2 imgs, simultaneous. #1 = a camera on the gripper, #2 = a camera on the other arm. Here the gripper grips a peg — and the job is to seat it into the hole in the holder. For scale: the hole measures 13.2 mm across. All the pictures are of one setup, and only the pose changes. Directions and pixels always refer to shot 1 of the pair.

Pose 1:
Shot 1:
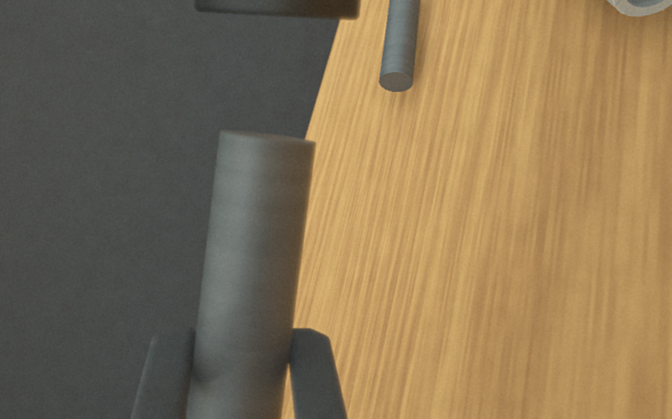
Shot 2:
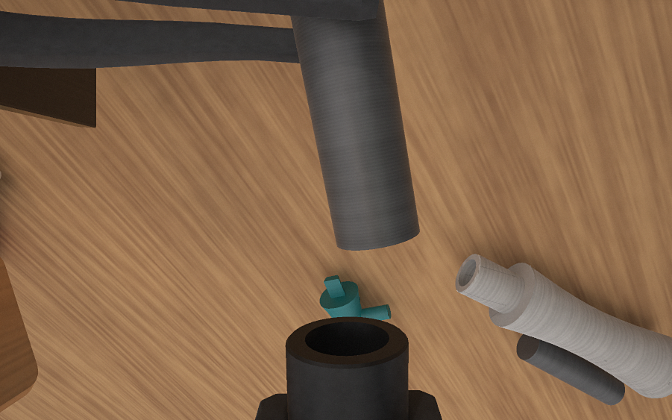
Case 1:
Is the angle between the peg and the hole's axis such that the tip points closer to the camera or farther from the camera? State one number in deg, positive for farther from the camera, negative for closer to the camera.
10

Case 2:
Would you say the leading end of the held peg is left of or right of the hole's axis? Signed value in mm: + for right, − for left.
-0.2

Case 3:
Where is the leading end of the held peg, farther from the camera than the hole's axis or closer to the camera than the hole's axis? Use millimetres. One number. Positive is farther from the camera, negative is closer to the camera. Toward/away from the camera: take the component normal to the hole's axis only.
5.0

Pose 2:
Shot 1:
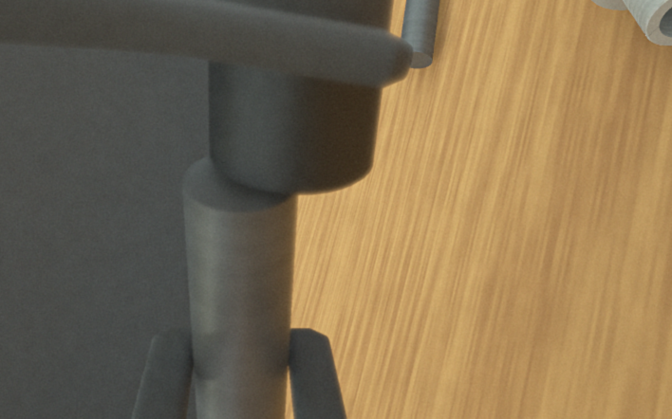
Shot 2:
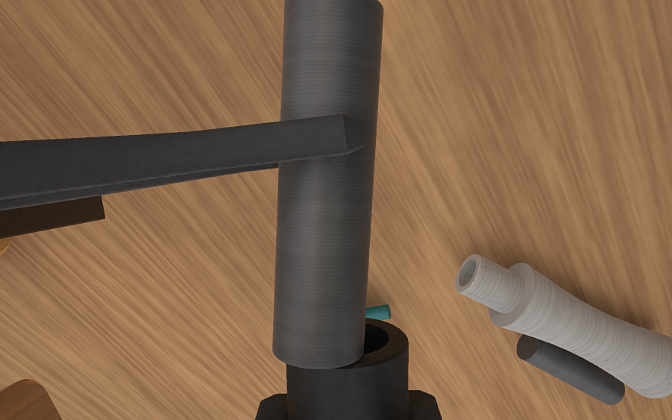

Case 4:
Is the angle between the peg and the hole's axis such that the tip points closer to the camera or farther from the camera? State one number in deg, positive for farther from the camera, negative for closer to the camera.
-4

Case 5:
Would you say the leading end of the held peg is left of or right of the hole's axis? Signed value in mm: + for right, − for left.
-5.6

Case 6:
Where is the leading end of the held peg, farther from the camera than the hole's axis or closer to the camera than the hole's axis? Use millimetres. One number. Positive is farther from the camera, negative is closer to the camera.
-4.4

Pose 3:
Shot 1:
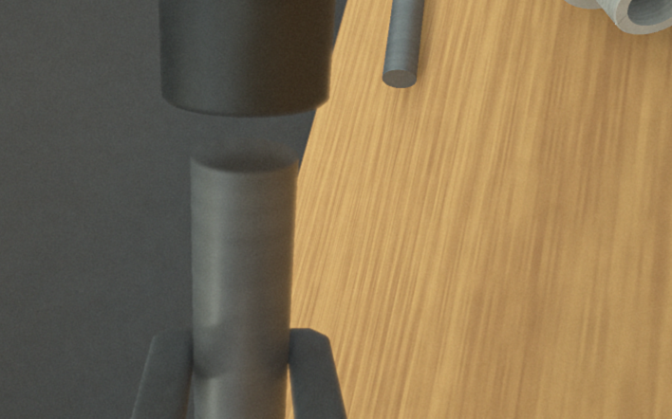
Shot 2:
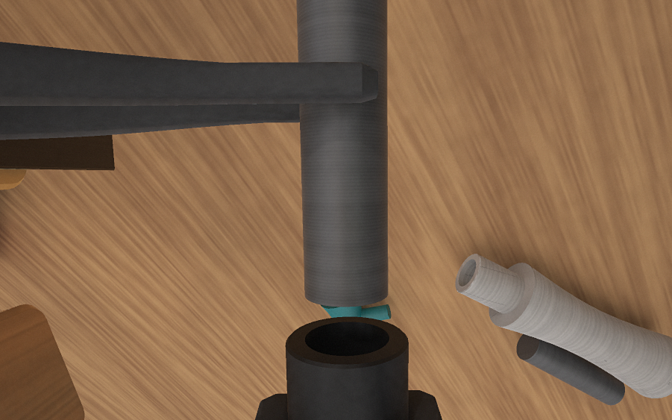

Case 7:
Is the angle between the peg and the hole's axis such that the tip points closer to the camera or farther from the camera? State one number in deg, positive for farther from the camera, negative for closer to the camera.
0

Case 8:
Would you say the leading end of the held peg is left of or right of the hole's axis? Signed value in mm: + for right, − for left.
0.0

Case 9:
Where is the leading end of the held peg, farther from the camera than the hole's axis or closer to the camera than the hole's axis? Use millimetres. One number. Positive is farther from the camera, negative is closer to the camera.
0.0

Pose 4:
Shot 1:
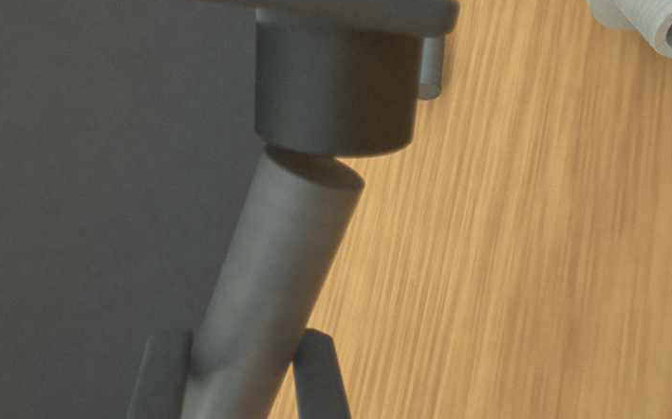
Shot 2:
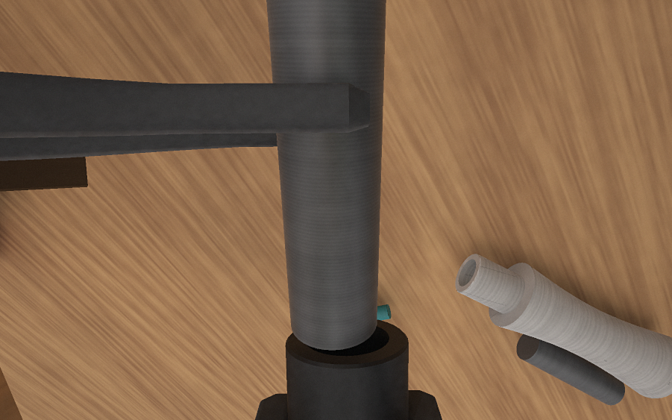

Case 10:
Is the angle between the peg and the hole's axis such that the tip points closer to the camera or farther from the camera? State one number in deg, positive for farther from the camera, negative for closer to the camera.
2

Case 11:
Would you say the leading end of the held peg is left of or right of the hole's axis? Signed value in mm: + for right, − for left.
-1.8

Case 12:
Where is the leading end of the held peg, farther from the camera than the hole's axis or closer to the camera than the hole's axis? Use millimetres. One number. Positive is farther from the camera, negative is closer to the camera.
-2.2

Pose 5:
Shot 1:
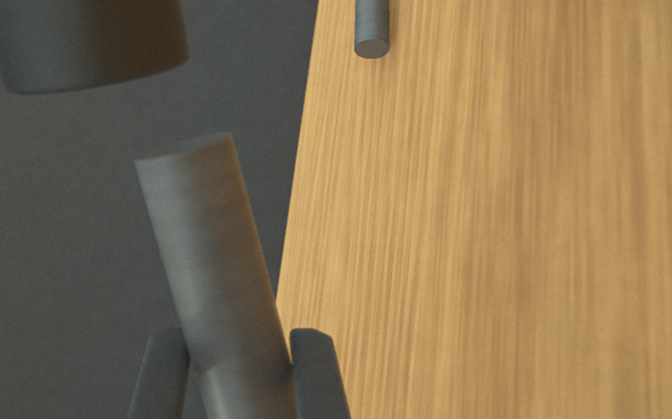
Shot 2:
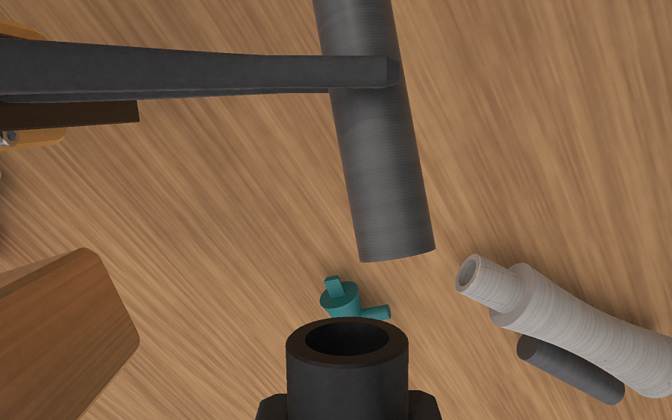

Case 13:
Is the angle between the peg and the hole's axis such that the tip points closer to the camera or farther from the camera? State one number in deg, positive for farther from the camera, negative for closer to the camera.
11

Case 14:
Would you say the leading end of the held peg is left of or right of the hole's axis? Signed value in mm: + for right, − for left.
7.5

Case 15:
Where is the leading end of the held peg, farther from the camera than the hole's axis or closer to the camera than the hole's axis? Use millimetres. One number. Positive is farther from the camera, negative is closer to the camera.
7.1
